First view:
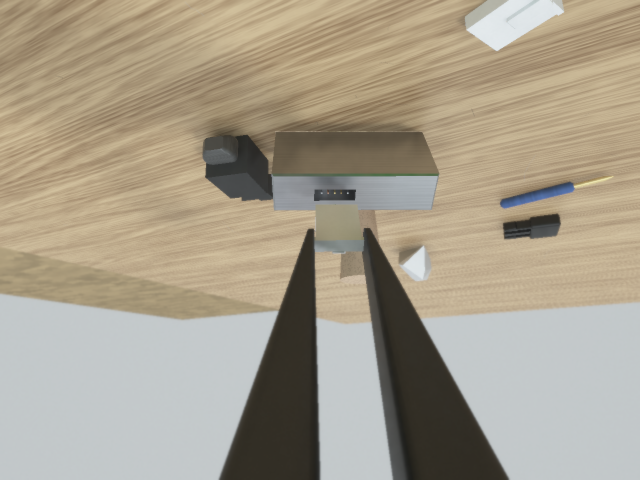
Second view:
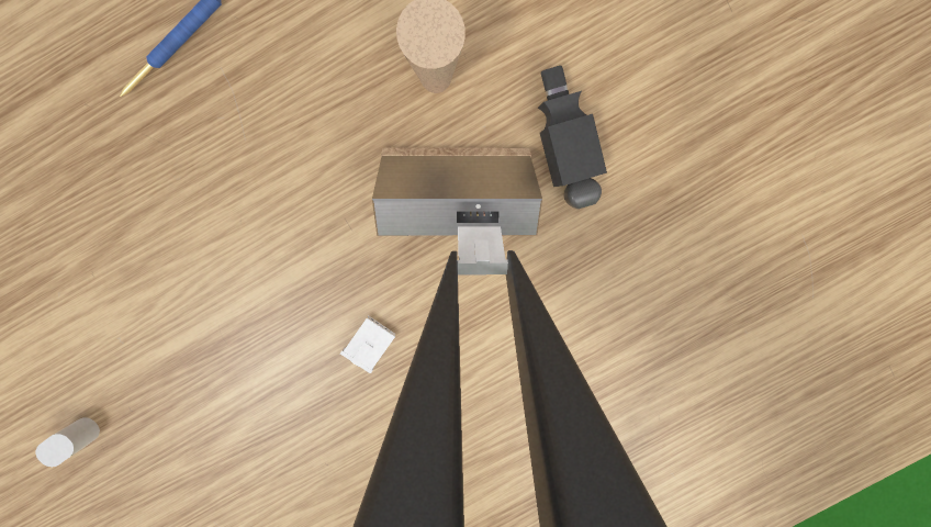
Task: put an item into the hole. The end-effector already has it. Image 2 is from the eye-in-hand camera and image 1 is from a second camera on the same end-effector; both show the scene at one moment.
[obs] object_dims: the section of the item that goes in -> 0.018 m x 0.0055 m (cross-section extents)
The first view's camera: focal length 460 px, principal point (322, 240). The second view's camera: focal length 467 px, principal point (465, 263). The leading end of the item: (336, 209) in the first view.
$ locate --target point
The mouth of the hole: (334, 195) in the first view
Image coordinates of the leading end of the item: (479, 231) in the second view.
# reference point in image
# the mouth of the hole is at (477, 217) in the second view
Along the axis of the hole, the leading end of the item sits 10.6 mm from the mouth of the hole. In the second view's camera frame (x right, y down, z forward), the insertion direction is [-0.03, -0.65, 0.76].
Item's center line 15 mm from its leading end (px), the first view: (337, 230)
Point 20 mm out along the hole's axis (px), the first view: (337, 222)
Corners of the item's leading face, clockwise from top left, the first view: (315, 203), (357, 203), (356, 214), (315, 214)
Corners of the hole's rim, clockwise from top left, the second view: (456, 211), (499, 211), (498, 222), (456, 222)
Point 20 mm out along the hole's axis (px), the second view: (480, 245)
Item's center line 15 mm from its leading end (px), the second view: (481, 253)
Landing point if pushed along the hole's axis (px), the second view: (477, 217)
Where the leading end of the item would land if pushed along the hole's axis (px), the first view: (334, 195)
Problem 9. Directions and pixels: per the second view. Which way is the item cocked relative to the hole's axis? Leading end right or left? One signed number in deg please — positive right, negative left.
0
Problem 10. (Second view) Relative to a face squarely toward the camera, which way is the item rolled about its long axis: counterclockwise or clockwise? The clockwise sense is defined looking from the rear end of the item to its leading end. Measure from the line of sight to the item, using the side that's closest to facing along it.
Clockwise
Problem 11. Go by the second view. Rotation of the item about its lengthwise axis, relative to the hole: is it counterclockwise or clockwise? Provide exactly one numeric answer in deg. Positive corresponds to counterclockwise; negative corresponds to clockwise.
0
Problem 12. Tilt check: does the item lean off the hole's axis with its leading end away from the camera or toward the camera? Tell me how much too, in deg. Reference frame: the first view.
0°
